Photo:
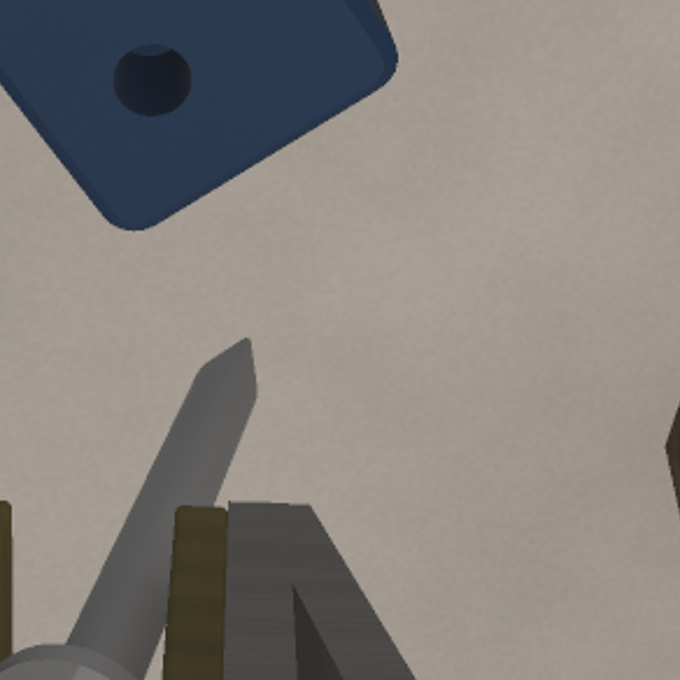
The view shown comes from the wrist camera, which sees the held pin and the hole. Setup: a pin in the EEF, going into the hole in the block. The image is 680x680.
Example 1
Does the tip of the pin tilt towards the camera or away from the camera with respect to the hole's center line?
away

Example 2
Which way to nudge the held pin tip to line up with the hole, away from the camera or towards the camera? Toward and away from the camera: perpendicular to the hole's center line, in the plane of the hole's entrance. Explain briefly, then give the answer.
Tip at (246, 341), hole at (152, 80)
Gap along the axis ≈ 34.7 mm
Pushed straight in, it lands at (215, 99)
Its miss has a component of 24.4 px away from the camera
Scale that way ≈ 10.85 px/mm
Offset = 24.4 / 10.85 = 2.2 mm
Answer: towards

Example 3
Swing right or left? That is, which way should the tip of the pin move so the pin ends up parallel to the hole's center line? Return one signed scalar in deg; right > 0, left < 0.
-16
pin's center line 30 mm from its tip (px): (106, 657)
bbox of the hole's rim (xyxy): [112, 44, 191, 116]
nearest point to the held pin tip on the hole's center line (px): (163, 319)
